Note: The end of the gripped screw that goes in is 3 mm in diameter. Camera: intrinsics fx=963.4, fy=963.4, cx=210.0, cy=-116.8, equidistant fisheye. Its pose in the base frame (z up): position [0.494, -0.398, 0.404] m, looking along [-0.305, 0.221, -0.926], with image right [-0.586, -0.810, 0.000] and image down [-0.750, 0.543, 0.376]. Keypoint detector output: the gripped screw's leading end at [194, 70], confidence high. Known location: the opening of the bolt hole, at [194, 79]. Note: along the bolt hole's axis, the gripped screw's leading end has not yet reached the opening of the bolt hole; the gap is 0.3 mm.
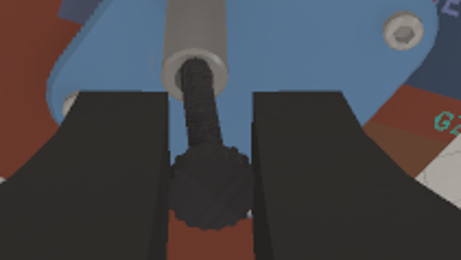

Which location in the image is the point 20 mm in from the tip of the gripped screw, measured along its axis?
[211, 187]

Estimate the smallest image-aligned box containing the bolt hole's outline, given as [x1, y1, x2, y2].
[174, 62, 214, 95]

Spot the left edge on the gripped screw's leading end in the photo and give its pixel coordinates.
[179, 70]

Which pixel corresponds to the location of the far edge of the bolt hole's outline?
[194, 95]

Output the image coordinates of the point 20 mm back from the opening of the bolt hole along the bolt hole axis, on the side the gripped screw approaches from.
[190, 215]

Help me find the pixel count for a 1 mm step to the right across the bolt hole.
10.3

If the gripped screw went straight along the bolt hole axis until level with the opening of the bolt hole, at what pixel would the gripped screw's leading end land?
[194, 68]

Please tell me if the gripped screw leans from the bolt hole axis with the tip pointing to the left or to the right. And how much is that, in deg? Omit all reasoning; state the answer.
Left, 4.4 degrees

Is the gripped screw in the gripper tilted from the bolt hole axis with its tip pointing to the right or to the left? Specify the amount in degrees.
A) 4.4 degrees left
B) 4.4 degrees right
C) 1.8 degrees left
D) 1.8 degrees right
A

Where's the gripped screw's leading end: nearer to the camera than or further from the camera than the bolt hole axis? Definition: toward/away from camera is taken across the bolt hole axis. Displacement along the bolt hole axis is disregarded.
Nearer

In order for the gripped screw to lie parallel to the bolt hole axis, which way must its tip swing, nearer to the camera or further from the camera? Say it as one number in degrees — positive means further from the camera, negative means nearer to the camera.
-5.6

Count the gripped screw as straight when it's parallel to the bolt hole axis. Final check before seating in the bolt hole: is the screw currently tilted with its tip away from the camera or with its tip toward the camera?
It is tilted with its tip 5.6° away from the camera.

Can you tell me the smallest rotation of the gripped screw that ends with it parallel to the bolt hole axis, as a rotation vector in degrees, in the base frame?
[-7, -2, 0]

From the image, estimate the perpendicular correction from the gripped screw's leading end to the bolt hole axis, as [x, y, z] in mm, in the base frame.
[-1.0, 0.8, 0.0]

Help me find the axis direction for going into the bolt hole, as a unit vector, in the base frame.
[0.00, 0.00, -1.00]

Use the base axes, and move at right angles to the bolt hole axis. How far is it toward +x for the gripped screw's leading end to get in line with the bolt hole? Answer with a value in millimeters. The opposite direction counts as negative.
-1.0
